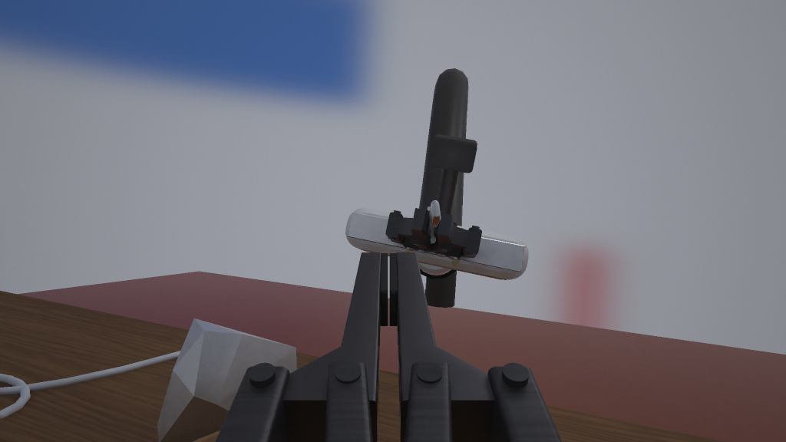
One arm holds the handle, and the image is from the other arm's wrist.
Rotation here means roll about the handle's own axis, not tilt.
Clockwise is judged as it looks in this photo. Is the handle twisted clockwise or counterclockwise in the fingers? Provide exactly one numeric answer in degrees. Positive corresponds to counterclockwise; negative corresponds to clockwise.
19
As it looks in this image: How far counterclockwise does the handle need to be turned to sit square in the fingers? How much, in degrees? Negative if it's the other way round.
-19
